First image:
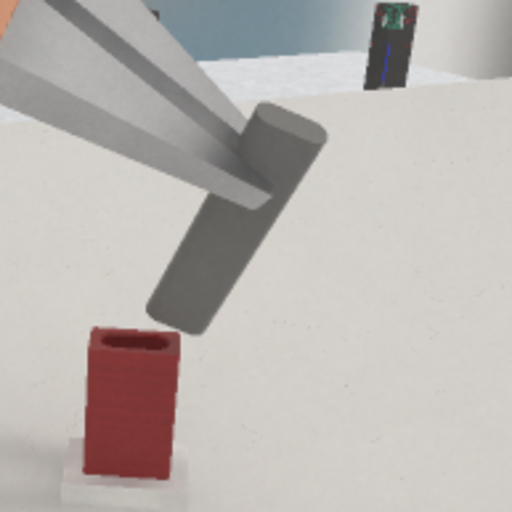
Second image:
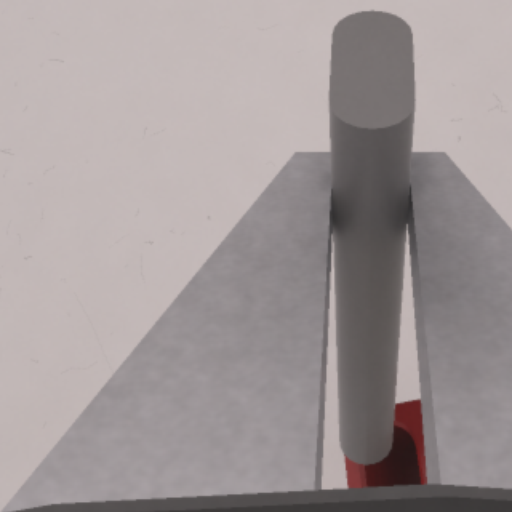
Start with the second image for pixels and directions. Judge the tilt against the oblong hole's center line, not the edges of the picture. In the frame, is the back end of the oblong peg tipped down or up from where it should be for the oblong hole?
up

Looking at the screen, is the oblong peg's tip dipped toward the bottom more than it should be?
Yes

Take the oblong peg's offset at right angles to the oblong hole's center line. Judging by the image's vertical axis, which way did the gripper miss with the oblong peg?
Up

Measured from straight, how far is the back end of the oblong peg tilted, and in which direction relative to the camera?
16°, toward the camera

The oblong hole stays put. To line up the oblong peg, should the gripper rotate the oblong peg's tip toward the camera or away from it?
Rotate the tip 16° toward the camera.

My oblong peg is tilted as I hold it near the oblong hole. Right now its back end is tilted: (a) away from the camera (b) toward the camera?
b

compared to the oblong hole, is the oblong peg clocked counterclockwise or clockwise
clockwise

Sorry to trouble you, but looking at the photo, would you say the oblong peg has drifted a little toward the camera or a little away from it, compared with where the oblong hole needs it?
away

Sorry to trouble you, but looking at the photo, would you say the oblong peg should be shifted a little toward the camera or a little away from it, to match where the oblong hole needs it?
toward

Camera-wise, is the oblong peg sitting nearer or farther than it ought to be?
farther
